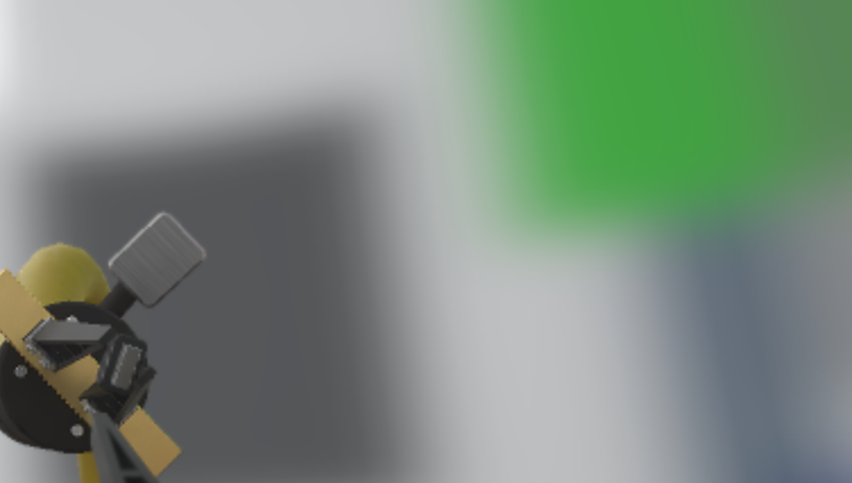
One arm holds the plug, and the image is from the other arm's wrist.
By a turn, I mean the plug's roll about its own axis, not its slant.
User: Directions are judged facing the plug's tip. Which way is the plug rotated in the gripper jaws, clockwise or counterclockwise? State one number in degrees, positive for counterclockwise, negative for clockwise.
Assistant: 28
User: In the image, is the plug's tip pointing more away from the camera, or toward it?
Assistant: Toward
